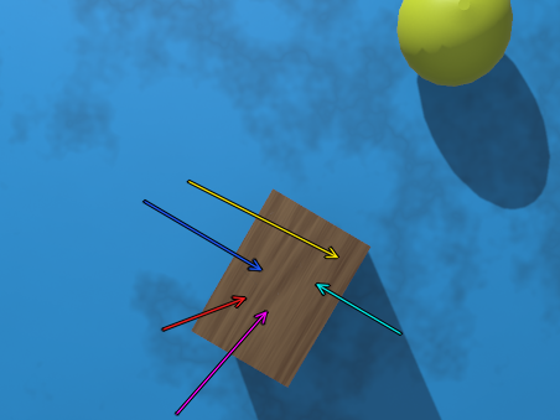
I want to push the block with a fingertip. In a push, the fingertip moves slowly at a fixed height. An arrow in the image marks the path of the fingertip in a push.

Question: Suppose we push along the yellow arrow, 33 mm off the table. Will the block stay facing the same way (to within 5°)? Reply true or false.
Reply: false

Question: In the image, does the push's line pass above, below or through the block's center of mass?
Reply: Above it

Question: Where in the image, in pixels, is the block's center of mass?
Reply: (287, 285)
